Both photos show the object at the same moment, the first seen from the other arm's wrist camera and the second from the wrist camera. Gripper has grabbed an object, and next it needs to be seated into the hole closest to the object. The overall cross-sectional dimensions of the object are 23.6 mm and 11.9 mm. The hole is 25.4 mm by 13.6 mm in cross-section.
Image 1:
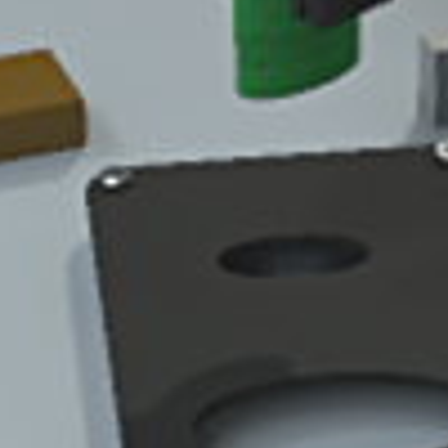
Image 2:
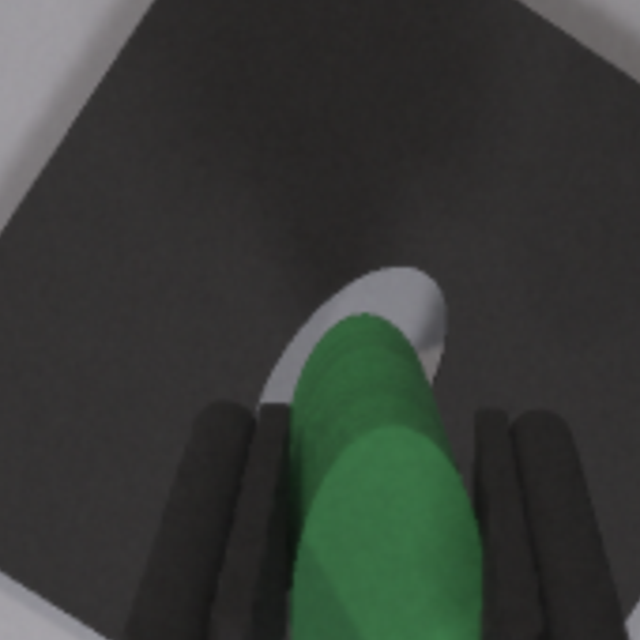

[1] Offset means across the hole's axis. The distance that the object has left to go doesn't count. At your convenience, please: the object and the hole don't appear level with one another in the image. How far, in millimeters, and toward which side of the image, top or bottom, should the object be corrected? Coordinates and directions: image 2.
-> Toward the bottom, 1.0 mm
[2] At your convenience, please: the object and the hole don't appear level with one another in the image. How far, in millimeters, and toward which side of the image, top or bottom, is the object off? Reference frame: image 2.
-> Toward the top, 1.0 mm
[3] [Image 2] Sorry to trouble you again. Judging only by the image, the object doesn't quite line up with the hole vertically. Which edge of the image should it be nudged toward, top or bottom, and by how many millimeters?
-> Bottom, 1.0 mm
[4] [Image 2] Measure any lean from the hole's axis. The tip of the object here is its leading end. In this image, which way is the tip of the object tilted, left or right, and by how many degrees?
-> Left, 2 degrees
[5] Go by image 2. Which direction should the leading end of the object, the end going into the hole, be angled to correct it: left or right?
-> right
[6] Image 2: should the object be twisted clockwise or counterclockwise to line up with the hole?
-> clockwise
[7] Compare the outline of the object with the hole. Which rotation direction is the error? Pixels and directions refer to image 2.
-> Counterclockwise
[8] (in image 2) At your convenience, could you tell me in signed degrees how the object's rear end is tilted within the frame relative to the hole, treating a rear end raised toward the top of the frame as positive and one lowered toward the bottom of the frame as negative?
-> -3°
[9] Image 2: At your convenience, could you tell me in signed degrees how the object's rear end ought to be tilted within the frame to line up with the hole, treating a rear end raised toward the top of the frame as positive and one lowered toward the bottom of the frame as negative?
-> +3°
